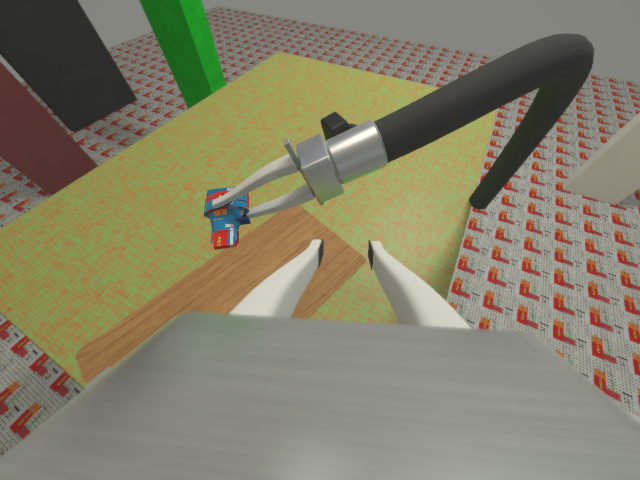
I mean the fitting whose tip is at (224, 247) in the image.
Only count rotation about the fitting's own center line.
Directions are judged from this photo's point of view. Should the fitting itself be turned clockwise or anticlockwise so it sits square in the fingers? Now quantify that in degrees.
20.9 degrees anticlockwise

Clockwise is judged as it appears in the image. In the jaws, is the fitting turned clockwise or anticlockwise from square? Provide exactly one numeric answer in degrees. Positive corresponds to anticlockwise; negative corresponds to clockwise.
-20.9

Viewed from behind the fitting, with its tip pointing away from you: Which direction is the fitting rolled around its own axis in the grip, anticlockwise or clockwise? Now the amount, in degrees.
20.9 degrees anticlockwise

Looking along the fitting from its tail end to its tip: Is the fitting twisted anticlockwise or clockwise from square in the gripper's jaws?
Anticlockwise
